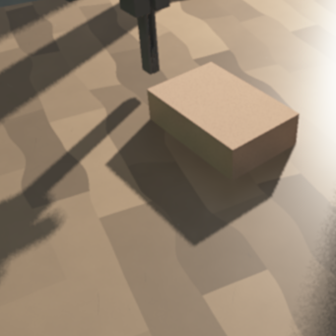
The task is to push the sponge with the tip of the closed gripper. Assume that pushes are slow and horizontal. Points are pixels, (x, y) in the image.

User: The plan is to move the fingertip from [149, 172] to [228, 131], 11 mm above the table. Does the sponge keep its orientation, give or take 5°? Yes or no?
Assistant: No
